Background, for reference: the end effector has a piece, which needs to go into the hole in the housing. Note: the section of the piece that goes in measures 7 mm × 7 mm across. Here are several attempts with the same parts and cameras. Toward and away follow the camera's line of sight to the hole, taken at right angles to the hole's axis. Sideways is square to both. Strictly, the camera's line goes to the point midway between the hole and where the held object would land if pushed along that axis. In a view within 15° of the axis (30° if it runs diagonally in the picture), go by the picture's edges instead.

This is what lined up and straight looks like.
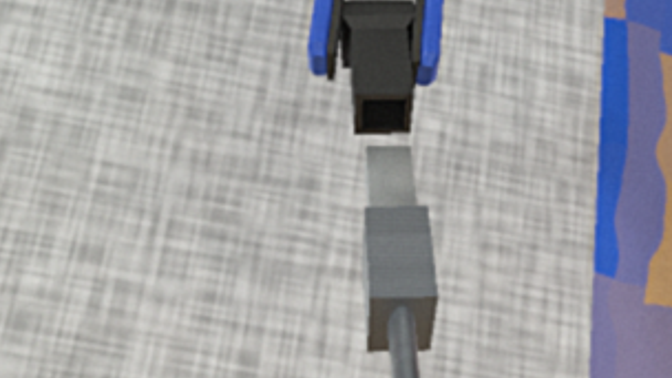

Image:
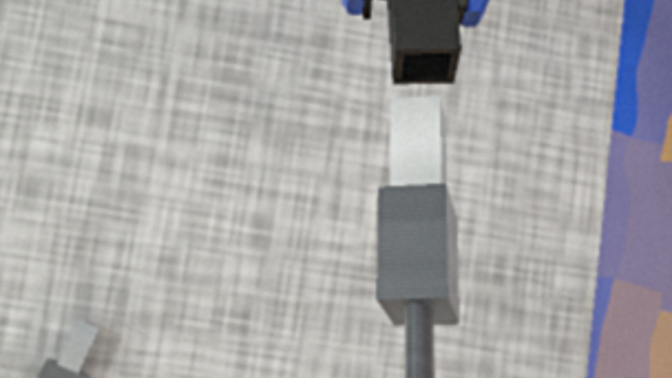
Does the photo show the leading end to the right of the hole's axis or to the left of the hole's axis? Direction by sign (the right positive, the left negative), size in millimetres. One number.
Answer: -1.6

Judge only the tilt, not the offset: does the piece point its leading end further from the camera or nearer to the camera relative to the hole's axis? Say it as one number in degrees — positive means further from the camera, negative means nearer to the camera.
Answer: -5

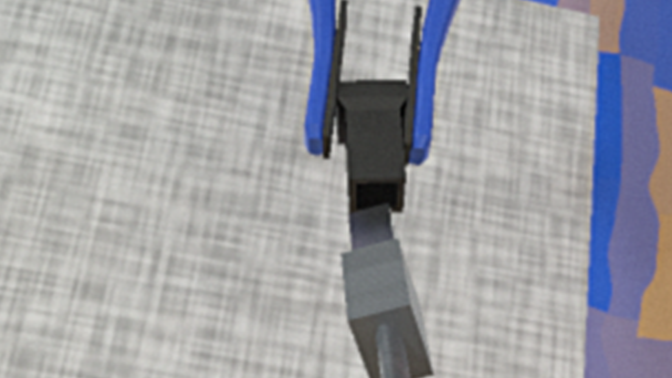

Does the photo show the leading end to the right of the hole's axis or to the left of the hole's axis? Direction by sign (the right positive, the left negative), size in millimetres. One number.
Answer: -1.0

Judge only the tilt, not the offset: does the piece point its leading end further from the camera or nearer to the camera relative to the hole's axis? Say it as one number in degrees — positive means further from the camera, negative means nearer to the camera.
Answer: 17

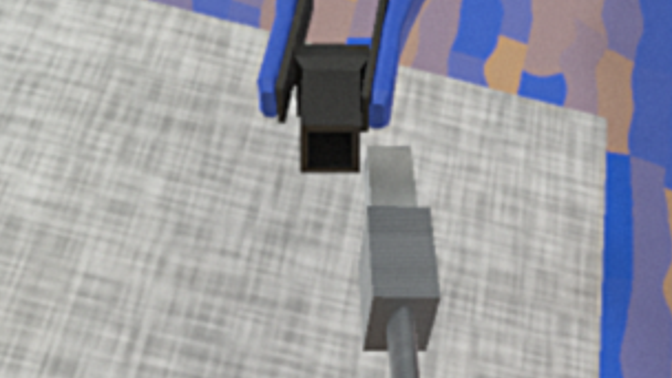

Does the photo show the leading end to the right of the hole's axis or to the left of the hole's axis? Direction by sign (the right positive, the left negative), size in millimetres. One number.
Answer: 9.0

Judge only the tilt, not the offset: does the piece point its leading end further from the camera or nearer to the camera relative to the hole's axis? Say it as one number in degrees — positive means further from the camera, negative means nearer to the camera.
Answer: -11

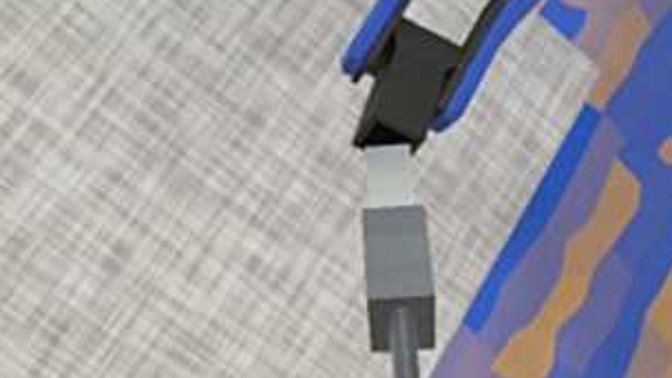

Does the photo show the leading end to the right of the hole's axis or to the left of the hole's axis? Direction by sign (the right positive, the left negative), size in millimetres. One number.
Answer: 0.9

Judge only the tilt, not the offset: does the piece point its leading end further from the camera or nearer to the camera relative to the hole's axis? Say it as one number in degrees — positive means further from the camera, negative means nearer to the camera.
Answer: 4

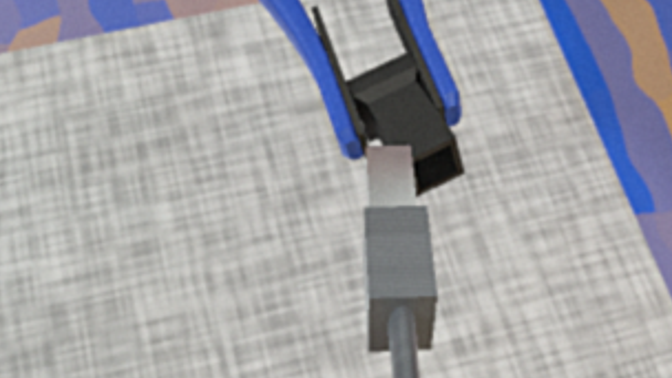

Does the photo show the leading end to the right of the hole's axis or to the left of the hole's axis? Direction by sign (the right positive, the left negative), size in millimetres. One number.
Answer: -5.8

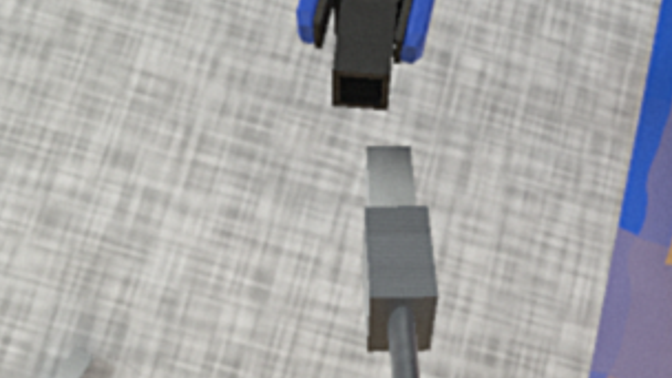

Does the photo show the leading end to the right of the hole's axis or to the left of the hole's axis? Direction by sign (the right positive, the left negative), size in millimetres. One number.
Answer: 5.4

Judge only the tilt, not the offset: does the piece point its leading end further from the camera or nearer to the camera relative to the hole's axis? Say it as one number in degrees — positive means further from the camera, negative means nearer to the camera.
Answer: 7

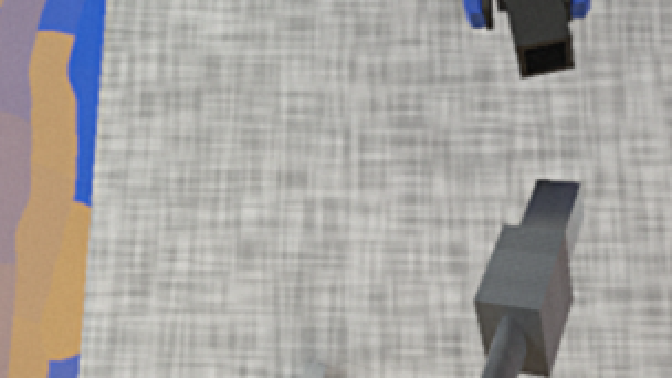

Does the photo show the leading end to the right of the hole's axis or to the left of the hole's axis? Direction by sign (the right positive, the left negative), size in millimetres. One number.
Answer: -2.7

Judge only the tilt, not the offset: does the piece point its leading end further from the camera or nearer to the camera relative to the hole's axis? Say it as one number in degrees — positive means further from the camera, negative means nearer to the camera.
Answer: 22
